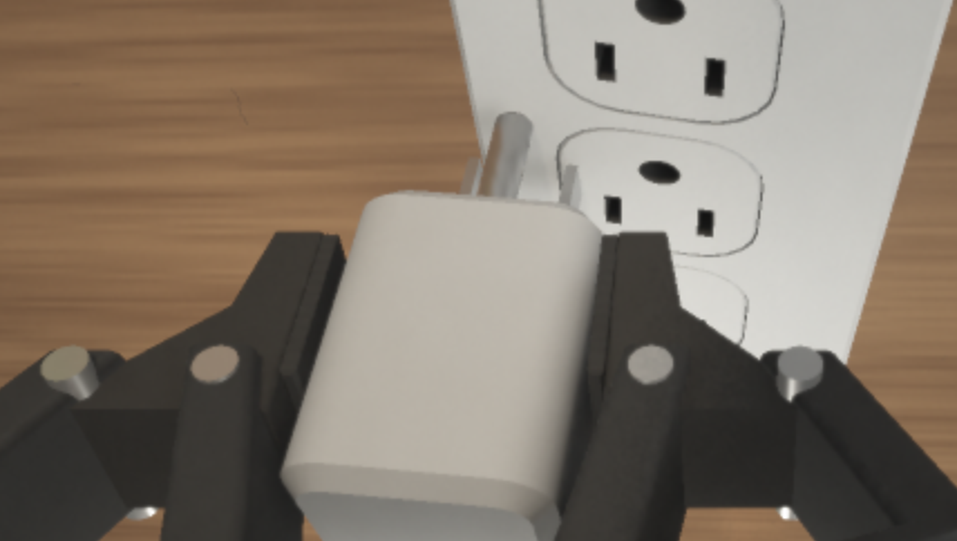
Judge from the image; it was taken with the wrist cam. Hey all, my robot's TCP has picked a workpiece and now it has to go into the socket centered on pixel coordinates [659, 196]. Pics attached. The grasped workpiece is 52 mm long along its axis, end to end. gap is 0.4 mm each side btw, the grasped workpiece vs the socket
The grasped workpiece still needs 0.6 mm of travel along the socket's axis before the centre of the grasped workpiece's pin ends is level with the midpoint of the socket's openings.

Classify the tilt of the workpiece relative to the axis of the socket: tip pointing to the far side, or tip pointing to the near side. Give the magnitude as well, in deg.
Far side, 3°

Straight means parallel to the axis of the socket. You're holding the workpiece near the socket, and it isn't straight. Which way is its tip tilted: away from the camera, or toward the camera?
away

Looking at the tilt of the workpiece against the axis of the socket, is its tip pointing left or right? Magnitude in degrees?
Left, 2°

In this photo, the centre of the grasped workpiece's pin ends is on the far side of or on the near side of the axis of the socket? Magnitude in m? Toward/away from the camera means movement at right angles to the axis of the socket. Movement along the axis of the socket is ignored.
Near side, 0.0045 m

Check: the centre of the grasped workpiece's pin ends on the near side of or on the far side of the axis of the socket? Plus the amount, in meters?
Near side, 0.0045 m

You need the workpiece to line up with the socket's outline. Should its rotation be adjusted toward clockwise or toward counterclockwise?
It should be adjusted toward clockwise.

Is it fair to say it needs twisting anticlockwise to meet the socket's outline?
No

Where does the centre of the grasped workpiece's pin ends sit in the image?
(521, 150)

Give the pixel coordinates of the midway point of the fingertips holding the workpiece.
(481, 284)

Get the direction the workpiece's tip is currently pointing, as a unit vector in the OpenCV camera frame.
[0.09, -0.82, 0.57]

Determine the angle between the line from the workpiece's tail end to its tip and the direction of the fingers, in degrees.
12°

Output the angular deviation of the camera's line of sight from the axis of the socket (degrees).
59°

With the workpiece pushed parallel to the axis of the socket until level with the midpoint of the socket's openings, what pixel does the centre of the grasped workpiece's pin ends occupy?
(522, 146)

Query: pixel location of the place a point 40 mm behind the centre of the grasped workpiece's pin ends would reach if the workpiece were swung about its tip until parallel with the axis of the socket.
(442, 443)

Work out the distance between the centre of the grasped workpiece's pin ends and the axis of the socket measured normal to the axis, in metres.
0.0193 m
